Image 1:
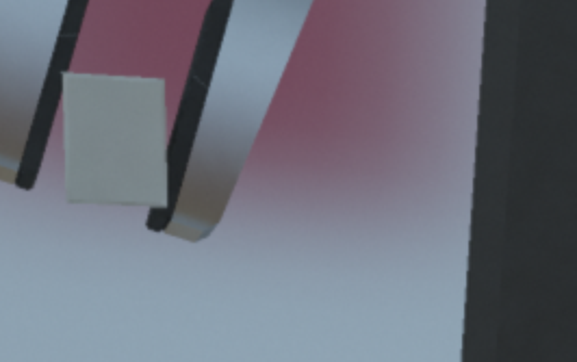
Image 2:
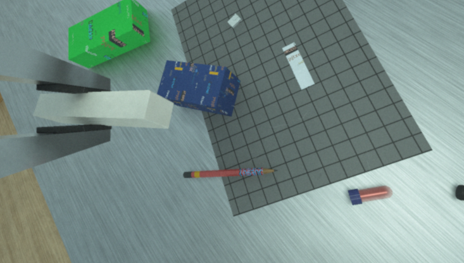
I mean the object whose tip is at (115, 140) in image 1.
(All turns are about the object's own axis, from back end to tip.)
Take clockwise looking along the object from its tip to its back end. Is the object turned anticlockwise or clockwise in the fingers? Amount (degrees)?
Anticlockwise, 17 degrees
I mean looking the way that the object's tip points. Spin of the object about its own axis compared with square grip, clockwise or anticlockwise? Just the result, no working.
Clockwise
